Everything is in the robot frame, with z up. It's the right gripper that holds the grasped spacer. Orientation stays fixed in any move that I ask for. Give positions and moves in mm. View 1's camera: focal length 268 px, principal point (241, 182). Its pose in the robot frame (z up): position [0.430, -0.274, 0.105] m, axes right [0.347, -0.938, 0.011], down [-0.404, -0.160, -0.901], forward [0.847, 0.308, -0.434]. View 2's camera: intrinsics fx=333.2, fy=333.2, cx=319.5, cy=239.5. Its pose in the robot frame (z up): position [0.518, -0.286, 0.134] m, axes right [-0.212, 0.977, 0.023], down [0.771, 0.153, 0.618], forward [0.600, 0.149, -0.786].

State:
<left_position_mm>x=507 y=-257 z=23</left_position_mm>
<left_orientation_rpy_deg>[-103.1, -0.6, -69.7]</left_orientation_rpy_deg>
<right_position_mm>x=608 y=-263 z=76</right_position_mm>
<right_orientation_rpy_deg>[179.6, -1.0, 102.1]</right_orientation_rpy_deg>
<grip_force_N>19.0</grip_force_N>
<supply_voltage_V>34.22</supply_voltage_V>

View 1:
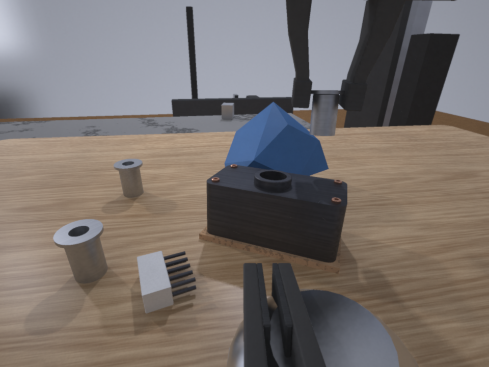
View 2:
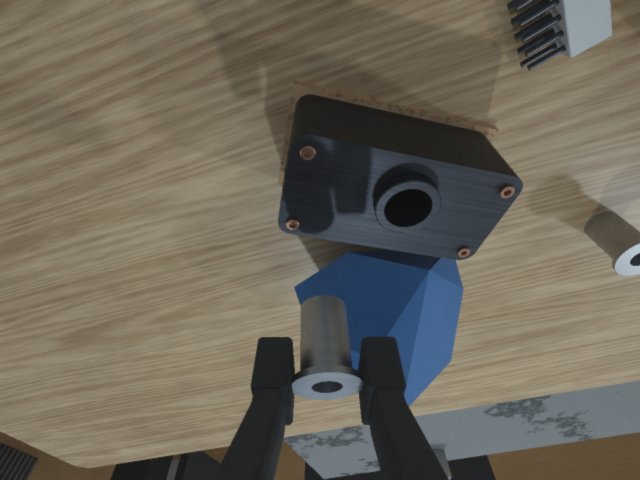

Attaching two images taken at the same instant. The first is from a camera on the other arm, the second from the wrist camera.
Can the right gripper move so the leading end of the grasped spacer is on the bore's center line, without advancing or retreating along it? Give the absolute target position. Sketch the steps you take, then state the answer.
Now at x=608 y=-263 z=76
Move by x=-32 y=22 z=3
x: 608 - 32 = 576
y: -263 + 22 = -241
z: 76 + 3 = 79
Answer: x=576 y=-241 z=79

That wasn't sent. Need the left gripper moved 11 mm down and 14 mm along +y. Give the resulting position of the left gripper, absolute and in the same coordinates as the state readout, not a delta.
x=507 y=-243 z=12
